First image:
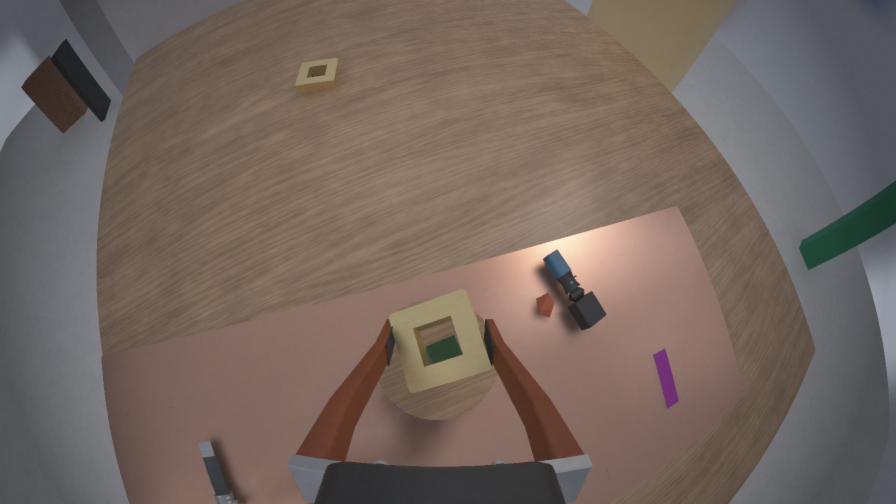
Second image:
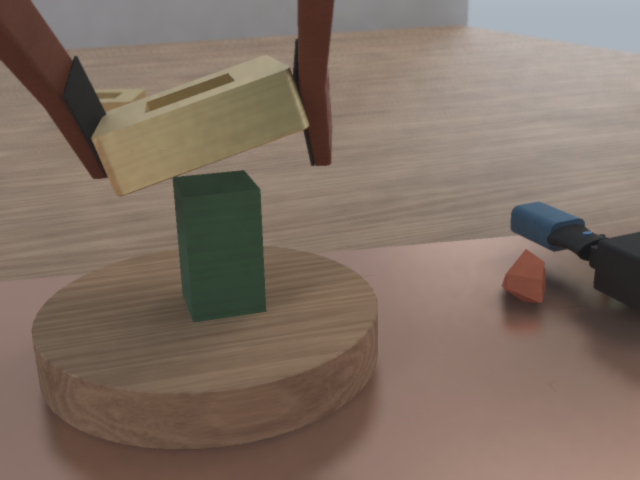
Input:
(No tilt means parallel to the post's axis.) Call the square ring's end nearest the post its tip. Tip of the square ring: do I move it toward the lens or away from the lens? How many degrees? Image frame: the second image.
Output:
Away from the lens, 3°

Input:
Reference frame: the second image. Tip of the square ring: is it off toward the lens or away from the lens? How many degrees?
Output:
Toward the lens, 3°

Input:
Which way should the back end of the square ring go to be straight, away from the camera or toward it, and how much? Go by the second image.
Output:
Toward the camera, 3 degrees.

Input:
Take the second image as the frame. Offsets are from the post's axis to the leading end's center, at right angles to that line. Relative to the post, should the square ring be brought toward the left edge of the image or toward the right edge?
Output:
It should be brought toward the right edge.

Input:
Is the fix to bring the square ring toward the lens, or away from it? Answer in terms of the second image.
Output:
Toward the lens, 7 mm.

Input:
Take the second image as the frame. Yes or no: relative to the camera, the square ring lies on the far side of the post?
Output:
Yes

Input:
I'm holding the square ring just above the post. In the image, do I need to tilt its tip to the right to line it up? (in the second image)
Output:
No
